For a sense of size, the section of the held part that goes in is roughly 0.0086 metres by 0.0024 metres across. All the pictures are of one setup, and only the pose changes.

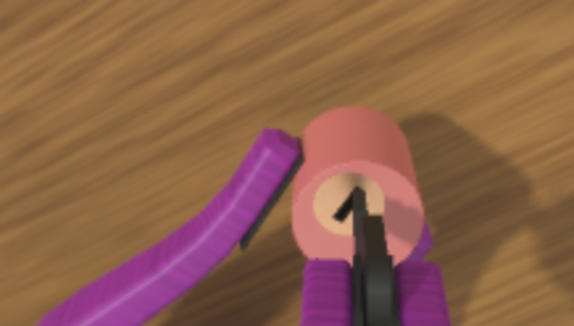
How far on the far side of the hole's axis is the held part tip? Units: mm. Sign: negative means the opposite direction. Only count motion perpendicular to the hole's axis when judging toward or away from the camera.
-3
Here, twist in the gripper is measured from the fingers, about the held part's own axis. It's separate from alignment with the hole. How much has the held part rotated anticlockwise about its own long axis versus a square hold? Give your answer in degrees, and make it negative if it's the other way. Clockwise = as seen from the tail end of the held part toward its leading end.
0
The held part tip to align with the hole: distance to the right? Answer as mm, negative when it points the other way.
-2
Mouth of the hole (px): (349, 204)

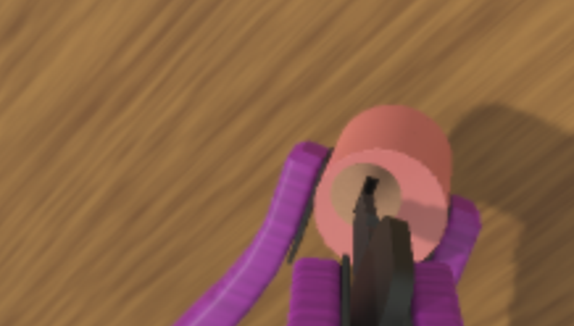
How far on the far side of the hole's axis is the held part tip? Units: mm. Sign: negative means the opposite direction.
0
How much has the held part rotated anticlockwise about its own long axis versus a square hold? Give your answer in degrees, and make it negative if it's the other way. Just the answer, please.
-17
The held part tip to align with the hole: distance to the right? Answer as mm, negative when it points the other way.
0
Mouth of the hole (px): (365, 196)

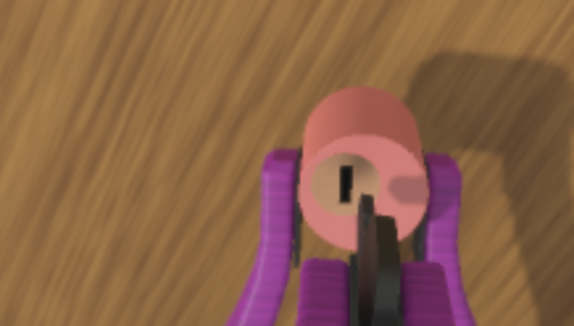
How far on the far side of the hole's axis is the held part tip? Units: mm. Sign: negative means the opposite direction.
0
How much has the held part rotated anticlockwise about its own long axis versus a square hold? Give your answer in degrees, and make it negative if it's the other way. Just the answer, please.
-8
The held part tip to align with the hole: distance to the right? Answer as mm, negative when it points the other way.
-4
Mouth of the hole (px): (345, 184)

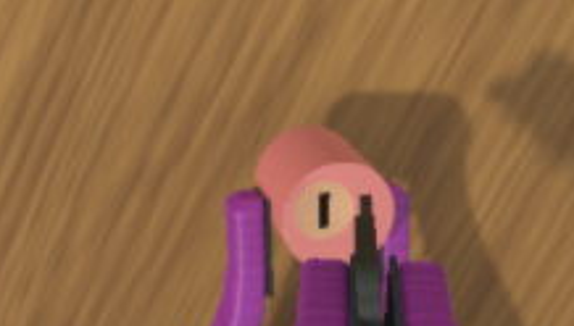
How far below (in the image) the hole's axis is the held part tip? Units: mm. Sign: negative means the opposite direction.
-12
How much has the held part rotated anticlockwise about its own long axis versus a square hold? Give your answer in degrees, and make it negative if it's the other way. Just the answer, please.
7
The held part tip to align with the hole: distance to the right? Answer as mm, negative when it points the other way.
-1
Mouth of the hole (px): (324, 210)

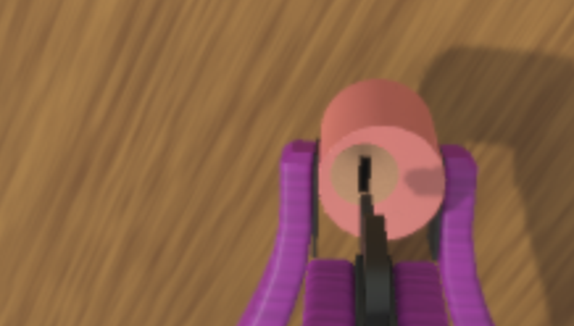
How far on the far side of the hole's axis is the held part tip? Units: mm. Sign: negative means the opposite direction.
0
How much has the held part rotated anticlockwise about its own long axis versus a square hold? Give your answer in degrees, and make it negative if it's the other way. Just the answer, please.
0
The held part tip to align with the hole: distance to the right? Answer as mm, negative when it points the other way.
0
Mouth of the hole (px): (364, 174)

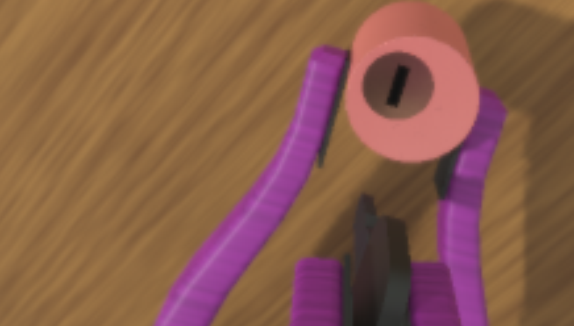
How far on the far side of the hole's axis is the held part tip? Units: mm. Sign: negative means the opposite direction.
20
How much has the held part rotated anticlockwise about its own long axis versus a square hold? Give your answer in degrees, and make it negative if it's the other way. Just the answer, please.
-15
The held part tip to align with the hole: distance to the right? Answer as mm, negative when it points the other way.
6
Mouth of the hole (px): (397, 86)

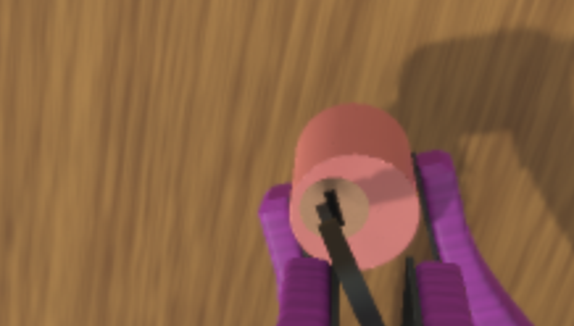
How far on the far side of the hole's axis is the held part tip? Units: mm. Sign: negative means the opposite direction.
-3
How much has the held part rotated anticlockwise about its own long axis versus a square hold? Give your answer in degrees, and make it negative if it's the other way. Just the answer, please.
24
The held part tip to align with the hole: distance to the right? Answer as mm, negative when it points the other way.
2
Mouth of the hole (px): (334, 208)

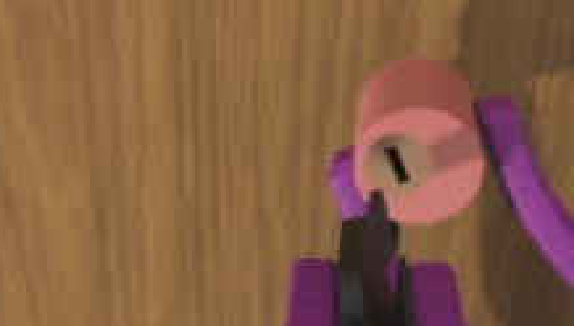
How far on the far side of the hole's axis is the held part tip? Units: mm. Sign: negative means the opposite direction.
2
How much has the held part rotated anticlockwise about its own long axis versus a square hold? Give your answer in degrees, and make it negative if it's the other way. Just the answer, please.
19
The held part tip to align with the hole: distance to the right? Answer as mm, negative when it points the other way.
4
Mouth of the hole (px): (397, 165)
